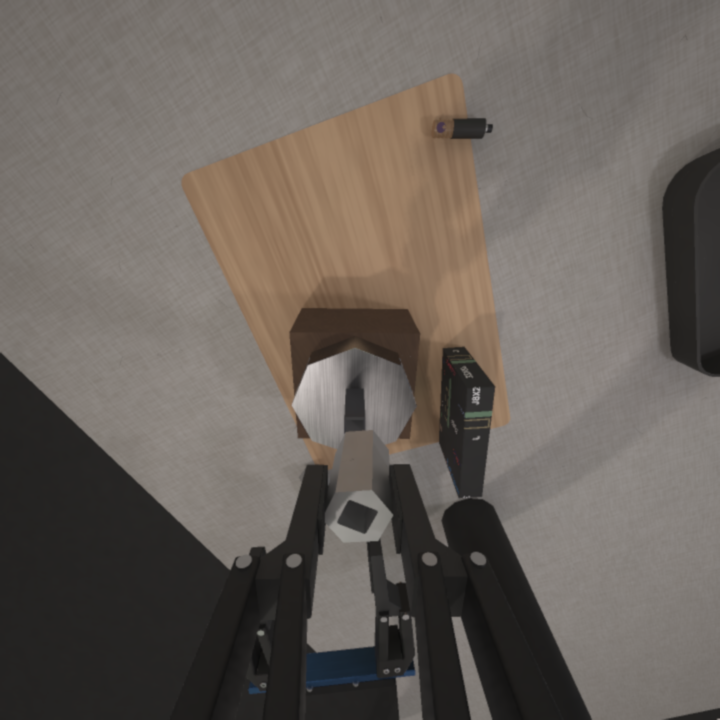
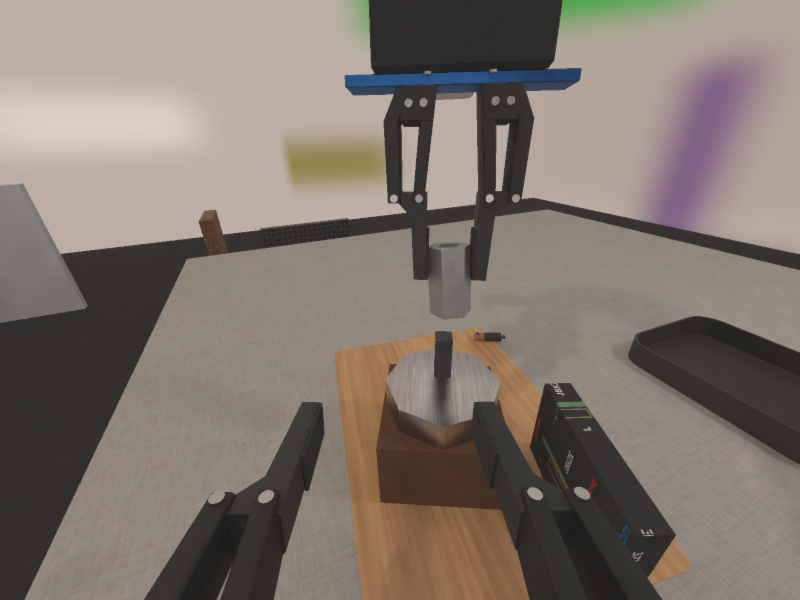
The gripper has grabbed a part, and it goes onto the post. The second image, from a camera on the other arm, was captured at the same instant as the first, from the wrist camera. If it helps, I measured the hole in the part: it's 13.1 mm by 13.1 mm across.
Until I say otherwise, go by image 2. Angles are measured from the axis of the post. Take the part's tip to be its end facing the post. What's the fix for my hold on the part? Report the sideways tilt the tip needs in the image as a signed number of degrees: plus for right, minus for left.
-4°
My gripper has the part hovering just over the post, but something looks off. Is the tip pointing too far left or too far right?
Too far right.
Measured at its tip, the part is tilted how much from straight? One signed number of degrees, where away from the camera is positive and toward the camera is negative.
-7°
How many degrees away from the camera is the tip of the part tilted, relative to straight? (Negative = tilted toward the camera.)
-7°
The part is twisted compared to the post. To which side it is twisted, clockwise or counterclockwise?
Clockwise
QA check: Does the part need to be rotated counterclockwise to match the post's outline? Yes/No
Yes
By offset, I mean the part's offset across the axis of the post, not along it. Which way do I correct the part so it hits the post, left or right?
left
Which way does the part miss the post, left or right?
right
